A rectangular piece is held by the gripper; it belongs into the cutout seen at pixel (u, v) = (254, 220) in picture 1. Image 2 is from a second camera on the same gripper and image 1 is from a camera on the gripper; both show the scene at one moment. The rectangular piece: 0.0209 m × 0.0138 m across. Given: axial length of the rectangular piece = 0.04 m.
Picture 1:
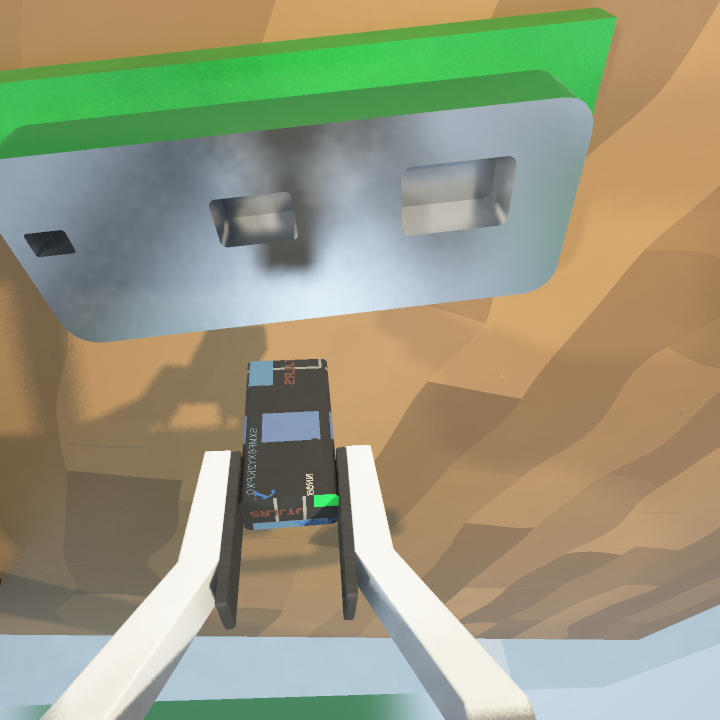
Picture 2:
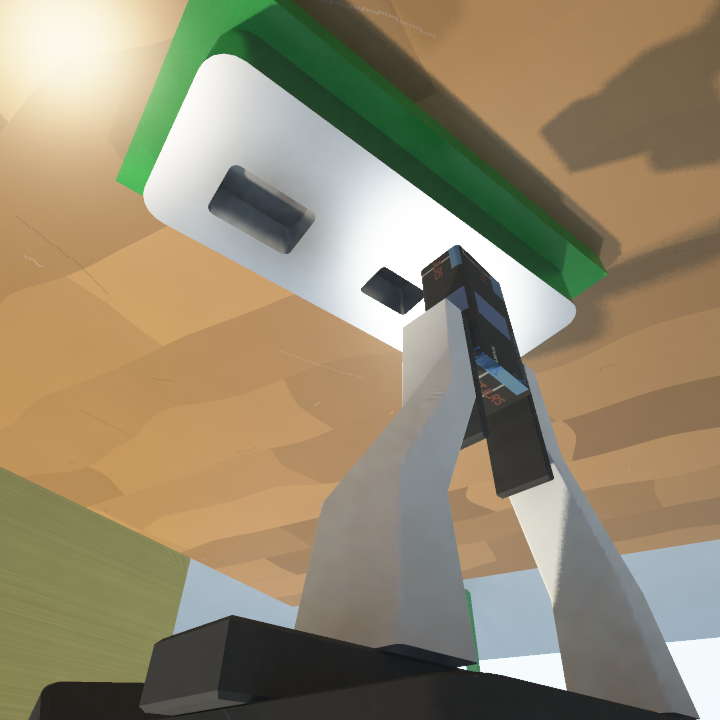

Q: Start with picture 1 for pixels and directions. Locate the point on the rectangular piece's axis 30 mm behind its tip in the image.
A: (290, 473)
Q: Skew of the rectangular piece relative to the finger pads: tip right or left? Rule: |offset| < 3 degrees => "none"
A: none
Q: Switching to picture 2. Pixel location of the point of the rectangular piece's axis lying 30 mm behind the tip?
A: (476, 355)
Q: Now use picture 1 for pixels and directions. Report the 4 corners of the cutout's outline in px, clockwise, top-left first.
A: (207, 200), (290, 191), (299, 239), (222, 248)
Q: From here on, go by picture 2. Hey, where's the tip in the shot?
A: (460, 279)
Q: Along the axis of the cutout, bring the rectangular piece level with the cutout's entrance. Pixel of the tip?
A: (450, 225)
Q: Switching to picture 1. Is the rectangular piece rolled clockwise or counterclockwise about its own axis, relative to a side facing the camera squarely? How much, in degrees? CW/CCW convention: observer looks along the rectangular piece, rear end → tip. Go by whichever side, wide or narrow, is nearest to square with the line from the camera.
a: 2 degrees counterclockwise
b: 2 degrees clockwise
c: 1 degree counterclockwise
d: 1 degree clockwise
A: a
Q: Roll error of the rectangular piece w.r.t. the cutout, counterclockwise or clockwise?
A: Clockwise
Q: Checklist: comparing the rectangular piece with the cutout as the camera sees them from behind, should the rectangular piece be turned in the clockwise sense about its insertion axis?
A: No
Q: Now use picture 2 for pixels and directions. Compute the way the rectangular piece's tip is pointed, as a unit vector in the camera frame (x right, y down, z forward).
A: [0.01, -0.73, 0.68]
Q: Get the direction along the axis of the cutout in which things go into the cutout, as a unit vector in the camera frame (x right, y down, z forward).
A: [0.01, -0.74, 0.67]
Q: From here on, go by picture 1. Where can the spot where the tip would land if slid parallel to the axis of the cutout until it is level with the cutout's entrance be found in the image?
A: (288, 312)
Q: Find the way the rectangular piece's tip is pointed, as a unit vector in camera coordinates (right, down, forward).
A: [-0.11, -0.72, 0.68]
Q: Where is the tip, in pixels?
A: (288, 377)
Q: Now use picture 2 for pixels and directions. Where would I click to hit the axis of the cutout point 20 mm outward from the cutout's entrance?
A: (395, 330)
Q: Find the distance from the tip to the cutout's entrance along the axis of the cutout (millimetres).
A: 27.3 mm
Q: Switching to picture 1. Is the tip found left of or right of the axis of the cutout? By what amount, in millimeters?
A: Right, 10.5 mm
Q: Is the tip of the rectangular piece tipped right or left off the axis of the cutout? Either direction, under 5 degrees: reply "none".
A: none
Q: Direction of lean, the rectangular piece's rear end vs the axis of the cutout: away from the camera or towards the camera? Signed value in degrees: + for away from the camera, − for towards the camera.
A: 1
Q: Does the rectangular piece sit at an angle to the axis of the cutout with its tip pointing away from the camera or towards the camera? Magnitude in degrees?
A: Towards, 1 degree
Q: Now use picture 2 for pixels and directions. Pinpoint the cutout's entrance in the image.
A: (393, 292)
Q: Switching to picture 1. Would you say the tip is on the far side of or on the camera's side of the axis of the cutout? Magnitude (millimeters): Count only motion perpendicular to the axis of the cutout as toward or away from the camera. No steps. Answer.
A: Far side, 31.0 mm
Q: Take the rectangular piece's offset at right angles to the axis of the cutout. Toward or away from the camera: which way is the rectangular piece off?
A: Away from the camera
